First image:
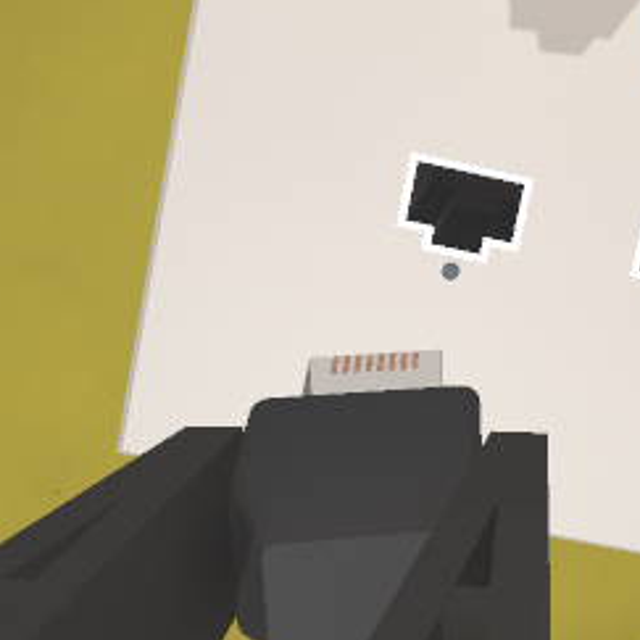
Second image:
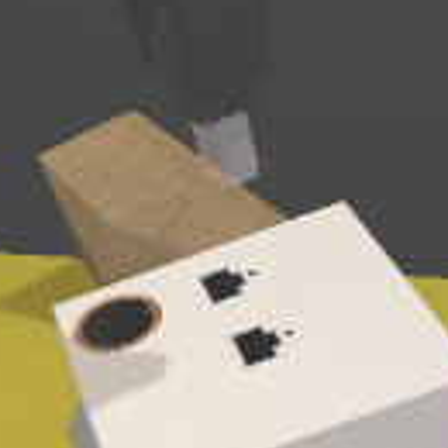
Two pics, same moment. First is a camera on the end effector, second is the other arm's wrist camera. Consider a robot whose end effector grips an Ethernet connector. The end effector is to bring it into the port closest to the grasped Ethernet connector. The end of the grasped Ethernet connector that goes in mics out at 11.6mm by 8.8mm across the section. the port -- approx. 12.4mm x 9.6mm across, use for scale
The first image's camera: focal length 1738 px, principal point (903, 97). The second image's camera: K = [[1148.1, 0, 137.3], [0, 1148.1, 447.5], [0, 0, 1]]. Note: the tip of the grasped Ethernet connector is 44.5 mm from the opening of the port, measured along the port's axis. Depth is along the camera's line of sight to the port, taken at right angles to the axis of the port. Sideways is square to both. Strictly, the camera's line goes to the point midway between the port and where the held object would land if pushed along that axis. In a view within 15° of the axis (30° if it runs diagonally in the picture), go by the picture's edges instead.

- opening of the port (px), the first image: (465, 202)
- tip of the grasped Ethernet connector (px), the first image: (377, 385)
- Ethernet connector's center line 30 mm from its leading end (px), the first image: (359, 555)
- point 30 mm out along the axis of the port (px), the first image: (415, 292)
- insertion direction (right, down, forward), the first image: [-0.08, -0.24, 0.97]
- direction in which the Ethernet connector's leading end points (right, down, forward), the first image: [-0.24, -0.28, 0.93]
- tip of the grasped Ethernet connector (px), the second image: (231, 176)
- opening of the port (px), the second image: (254, 346)
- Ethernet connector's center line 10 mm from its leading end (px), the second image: (219, 131)
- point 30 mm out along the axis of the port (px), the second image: (228, 240)
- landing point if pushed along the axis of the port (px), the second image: (268, 340)
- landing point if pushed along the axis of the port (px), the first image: (459, 232)
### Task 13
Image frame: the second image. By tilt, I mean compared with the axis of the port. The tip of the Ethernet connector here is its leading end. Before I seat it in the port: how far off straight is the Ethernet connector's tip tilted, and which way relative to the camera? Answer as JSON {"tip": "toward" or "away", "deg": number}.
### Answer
{"tip": "toward", "deg": 9}
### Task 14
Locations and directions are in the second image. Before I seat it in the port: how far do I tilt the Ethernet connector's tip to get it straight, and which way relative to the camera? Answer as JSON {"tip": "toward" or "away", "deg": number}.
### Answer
{"tip": "away", "deg": 9}
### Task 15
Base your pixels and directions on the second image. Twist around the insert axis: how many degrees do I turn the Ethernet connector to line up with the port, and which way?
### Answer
13°, clockwise
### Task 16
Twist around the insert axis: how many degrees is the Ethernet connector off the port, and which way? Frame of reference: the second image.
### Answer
13°, counterclockwise
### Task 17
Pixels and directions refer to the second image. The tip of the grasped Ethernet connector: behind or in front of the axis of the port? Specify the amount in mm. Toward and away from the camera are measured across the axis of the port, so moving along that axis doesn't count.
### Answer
behind, 0.7 mm
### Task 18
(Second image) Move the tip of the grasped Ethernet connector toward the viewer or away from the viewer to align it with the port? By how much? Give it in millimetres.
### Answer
toward, 0.7 mm
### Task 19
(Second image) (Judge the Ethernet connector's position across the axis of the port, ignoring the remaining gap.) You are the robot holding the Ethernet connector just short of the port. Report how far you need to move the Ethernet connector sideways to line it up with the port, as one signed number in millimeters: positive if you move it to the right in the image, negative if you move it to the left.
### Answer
-3.7 mm
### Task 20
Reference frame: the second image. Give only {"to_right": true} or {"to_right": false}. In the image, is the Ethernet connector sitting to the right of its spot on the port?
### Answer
{"to_right": true}
